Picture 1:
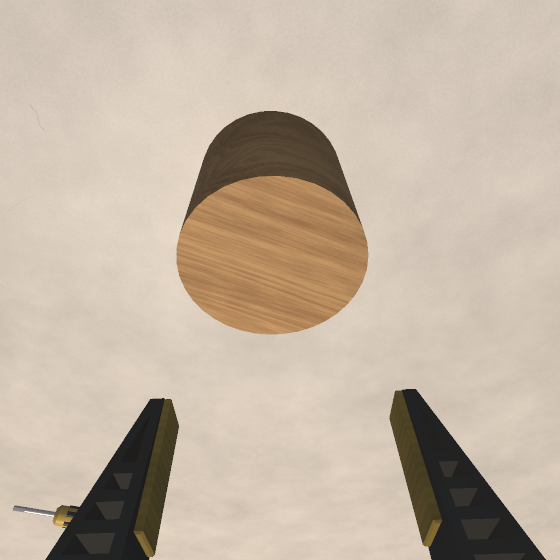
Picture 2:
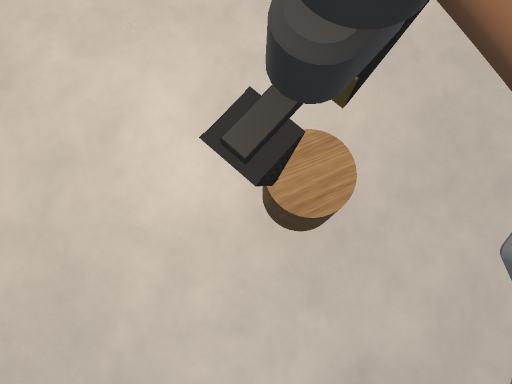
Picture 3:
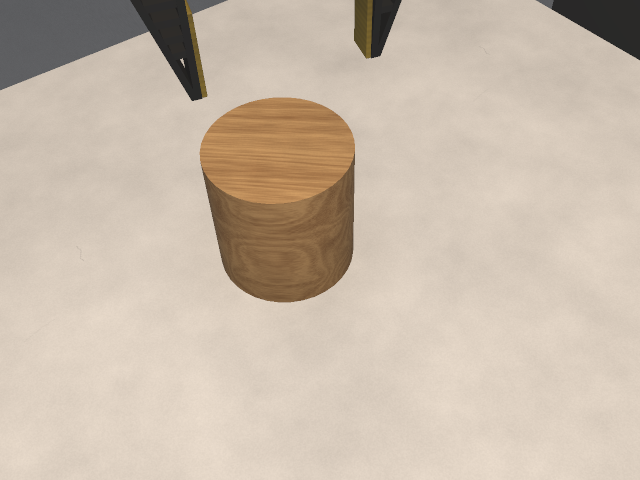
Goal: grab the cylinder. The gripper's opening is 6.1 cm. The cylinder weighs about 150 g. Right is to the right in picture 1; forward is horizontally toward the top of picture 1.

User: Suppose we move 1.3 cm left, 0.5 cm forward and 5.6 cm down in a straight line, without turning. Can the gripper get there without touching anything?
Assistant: No.
